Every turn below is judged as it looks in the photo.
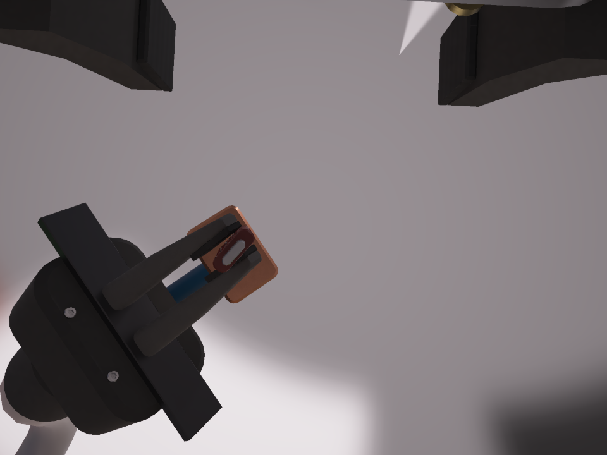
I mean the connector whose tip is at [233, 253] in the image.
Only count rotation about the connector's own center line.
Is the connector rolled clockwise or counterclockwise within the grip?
counterclockwise
